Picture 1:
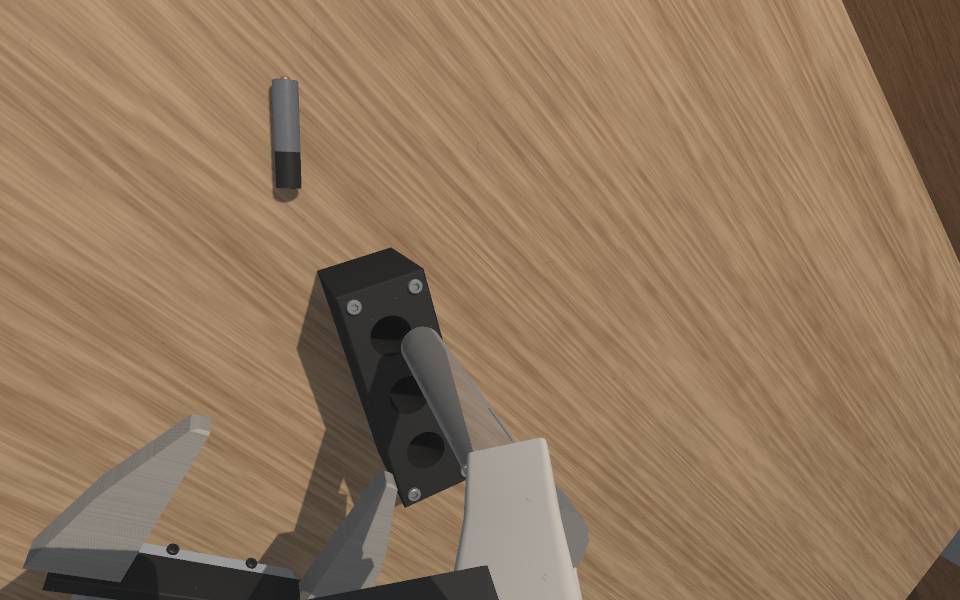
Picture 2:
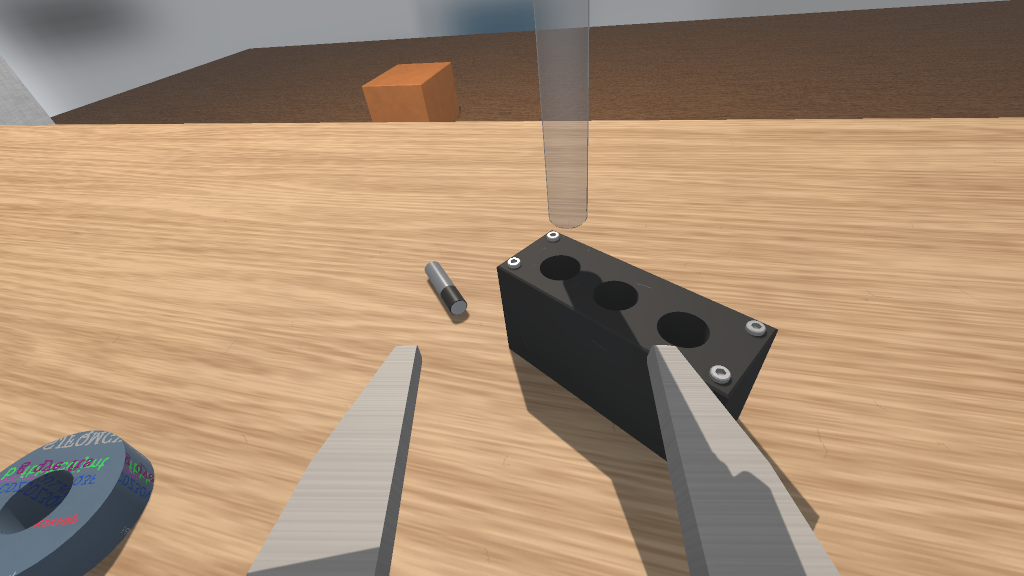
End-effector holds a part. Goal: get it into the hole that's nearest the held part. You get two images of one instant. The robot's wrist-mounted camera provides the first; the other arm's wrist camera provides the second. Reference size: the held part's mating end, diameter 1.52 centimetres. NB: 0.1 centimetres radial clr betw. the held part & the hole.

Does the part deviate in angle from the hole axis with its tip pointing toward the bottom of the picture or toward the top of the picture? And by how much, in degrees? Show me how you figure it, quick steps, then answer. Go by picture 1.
Tip at [420, 344]
50 mm back along its center line: [459, 407]
If it were straight, that would be at [469, 396]
The difference has a component of 9.2 px toward the bottom of the picture
At about 3.12 px/mm, that's 9.2 / 3.12 = 2.9 mm
Its tail end leans asin(2.9 / 50) = 3° that way, so its tip points toward the top of the picture
Answer: 3° up
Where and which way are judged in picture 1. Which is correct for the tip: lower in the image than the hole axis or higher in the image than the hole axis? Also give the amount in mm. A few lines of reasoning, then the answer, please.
Tip at [420, 344], hole at [391, 336]
Gap along the axis ≈ 20.5 mm
Pushed straight in, it lands at [405, 329]
Its miss has a component of 5.1 px toward the top of the picture
Scale that way ≈ 2.37 px/mm
Offset = 5.1 / 2.37 = 2.2 mm
Answer: 2.2 mm higher
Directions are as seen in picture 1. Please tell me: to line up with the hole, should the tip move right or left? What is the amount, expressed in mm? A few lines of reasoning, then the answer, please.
Tip at [420, 344], hole at [391, 336]
Gap along the axis ≈ 20.5 mm
Pushed straight in, it lands at [405, 329]
Its miss has a component of 14.7 px right
Scale that way ≈ 2.45 px/mm
Offset = 14.7 / 2.45 = 6.0 mm
Answer: 6.0 mm left
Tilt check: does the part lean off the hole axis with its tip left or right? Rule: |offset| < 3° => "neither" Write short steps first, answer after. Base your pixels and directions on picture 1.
Tip at [420, 344]
50 mm back along its center line: [459, 407]
If it were straight, that would be at [469, 396]
The difference has a component of 9.8 px left
At about 3.21 px/mm, that's 9.8 / 3.21 = 3.1 mm
Its tail end leans asin(3.1 / 50) = 4° that way, so its tip points right
Answer: Right
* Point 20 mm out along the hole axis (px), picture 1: [404, 351]
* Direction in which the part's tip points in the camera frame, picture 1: [-0.32, -0.30, 0.90]
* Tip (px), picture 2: [568, 218]
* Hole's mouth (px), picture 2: [560, 267]
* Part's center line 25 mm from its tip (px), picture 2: [566, 160]
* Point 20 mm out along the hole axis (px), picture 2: [558, 226]
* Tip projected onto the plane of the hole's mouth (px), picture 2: [568, 259]
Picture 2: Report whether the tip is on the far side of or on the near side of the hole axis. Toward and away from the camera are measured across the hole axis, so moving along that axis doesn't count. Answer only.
Far side
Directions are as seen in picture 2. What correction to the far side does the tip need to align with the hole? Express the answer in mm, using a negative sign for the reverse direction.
-5.2
